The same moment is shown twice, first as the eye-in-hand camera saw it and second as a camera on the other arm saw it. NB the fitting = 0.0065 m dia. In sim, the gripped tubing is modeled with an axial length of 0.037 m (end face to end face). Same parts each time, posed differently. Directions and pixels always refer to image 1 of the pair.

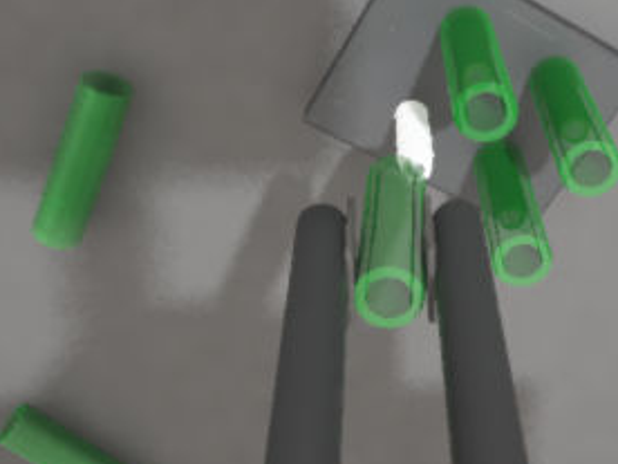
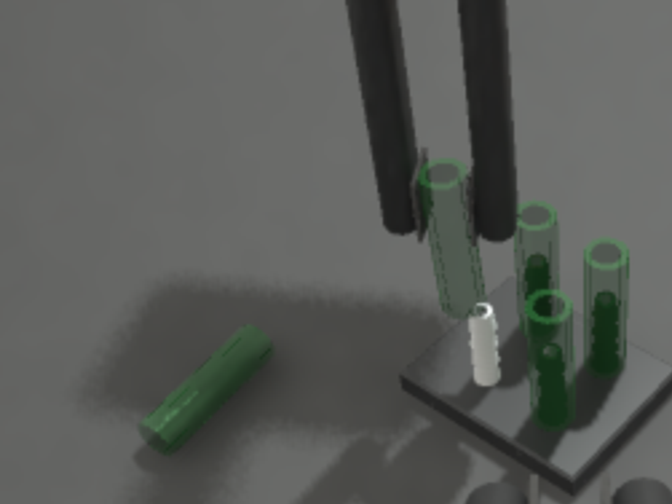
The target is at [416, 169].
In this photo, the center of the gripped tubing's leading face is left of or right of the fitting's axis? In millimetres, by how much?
left, 3.6 mm
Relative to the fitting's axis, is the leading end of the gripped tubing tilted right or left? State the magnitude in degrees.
right, 3 degrees
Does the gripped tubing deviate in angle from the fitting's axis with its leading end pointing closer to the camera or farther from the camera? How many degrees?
farther, 2 degrees
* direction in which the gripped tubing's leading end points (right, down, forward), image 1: [0.00, -0.42, 0.91]

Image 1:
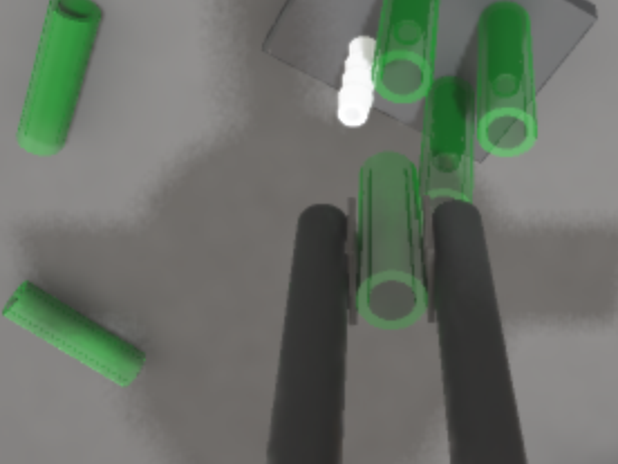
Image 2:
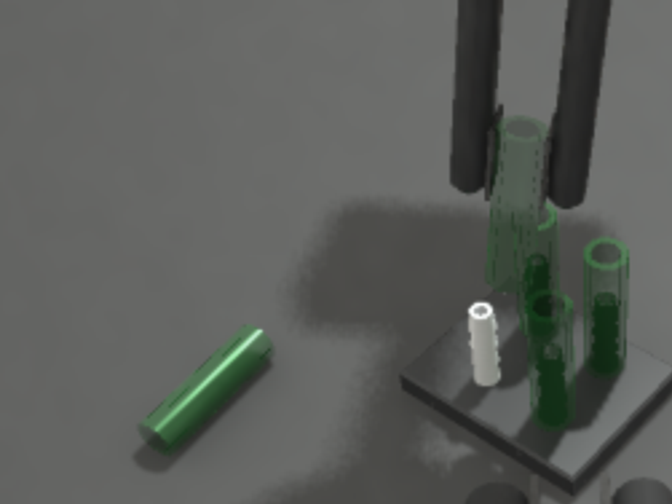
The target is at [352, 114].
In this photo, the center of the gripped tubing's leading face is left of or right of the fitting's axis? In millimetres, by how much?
right, 8.2 mm
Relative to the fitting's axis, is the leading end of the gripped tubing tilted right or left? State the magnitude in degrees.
left, 4 degrees
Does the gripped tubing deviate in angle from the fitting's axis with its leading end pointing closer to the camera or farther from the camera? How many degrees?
farther, 11 degrees
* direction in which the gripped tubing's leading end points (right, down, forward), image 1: [-0.04, -0.45, 0.89]

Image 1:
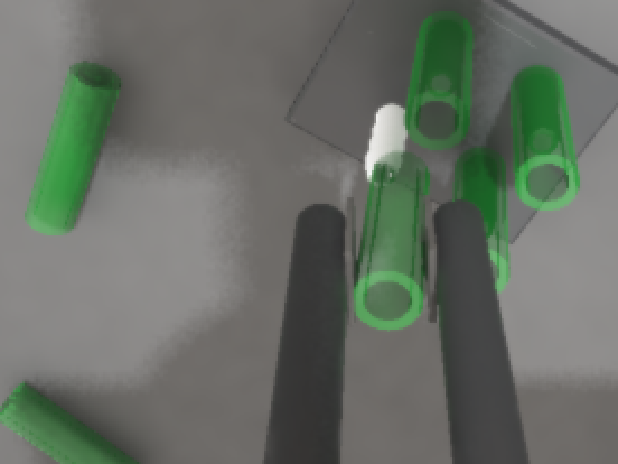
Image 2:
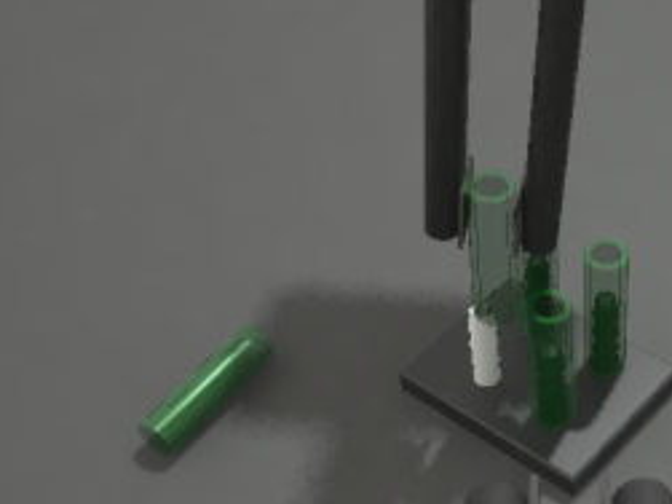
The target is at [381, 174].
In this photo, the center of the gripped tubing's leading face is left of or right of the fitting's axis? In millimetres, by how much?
right, 3.4 mm
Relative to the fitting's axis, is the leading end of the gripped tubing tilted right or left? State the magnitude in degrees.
left, 2 degrees
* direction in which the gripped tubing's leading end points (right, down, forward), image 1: [0.03, -0.46, 0.89]

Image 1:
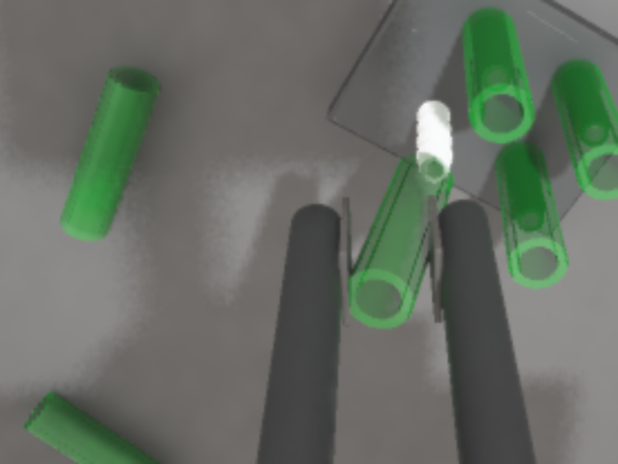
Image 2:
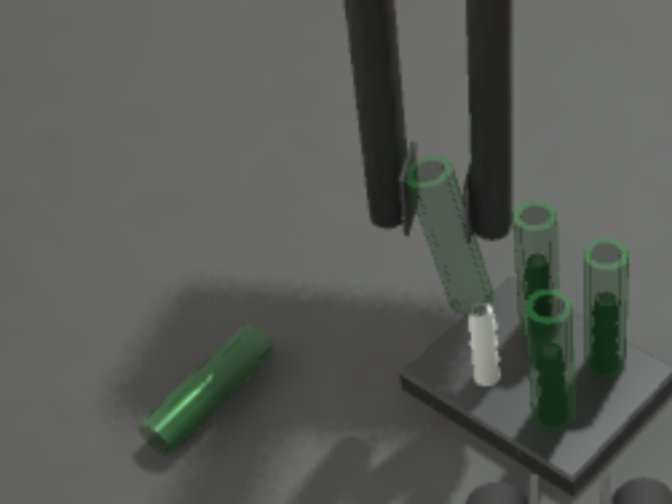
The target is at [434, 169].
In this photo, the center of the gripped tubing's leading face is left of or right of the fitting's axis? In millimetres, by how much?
left, 1.8 mm
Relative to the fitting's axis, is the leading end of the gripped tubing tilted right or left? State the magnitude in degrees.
right, 10 degrees
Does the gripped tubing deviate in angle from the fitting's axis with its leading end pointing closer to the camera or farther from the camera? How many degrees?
0 degrees
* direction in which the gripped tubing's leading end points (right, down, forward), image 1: [0.18, -0.45, 0.88]

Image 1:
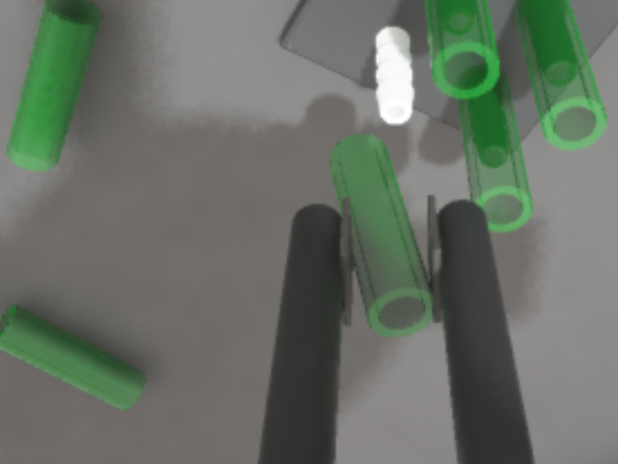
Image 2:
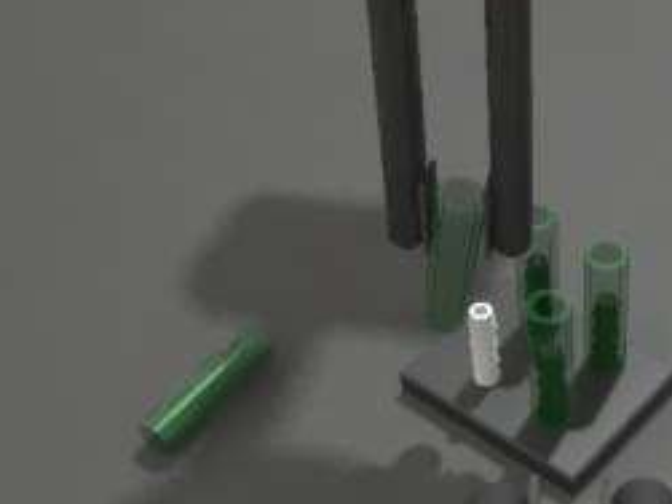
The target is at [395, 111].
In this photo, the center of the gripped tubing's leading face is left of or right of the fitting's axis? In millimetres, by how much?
left, 6.6 mm
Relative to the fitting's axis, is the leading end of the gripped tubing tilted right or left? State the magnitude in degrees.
left, 10 degrees
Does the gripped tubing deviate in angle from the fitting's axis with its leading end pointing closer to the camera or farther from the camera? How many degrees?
0 degrees
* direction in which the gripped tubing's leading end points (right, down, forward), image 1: [-0.22, -0.60, 0.77]
